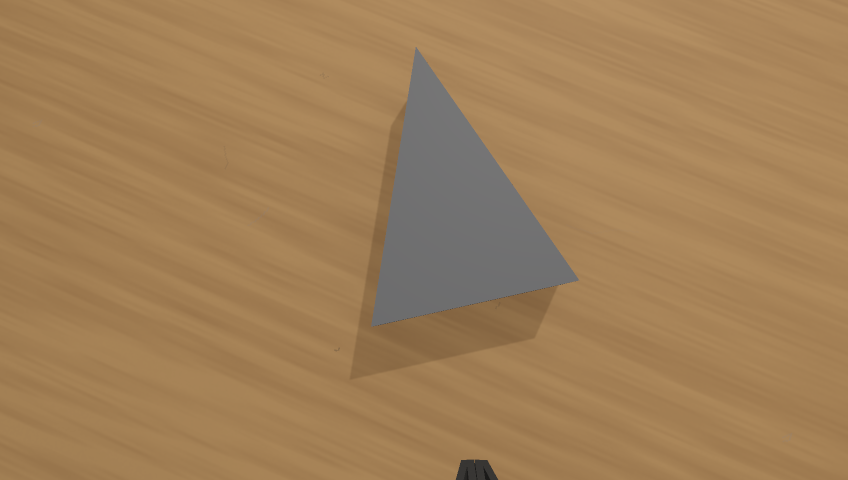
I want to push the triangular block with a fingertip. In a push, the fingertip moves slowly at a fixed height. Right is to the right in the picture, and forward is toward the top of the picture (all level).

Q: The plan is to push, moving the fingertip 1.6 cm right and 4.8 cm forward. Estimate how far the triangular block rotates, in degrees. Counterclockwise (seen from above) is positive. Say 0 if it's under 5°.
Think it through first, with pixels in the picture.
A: The push goes from (474, 469) to (537, 265).
In the picture, it goes mostly up.
The center of mass is at (452, 221).
The push's line passes right of the center of mass.
Pushing up, right of the center of mass, turns it counterclockwise.
Answer: 15
